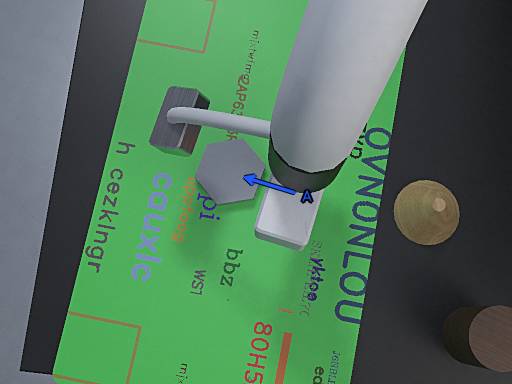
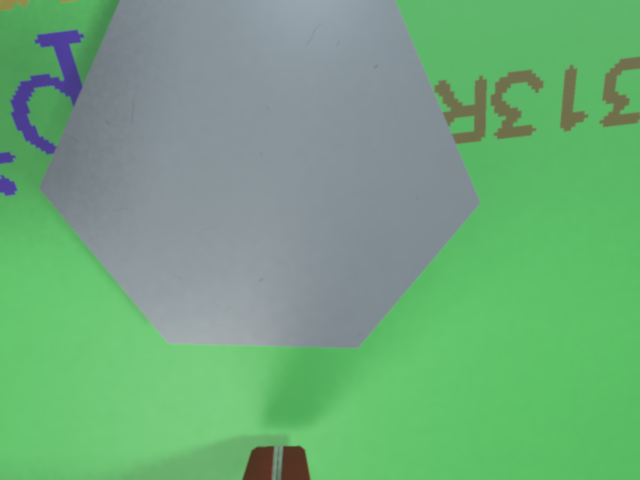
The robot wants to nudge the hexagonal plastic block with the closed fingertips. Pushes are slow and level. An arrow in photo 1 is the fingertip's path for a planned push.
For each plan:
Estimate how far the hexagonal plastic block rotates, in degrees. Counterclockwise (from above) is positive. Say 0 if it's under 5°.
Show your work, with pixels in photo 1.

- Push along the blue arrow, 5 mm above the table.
Center of mass: [230, 172]
Path: [293, 192] to [245, 177]
Looking along the push, its line passes 1 mm left of the center of mass.
That leaves almost no lever to turn it.
Answer: 0
